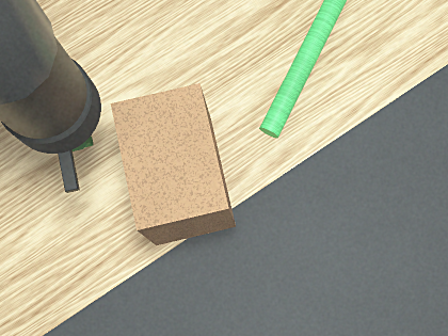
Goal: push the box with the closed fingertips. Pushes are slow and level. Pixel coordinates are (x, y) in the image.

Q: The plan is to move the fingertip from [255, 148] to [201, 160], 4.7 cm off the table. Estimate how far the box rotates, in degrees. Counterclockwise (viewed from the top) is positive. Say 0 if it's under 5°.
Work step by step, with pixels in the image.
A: In the image, it goes mostly left.
The center of mass is at [176, 168].
The push's line passes through the center of mass.
Pushing left, through the center of mass, slides it with almost no turn.
Answer: 0
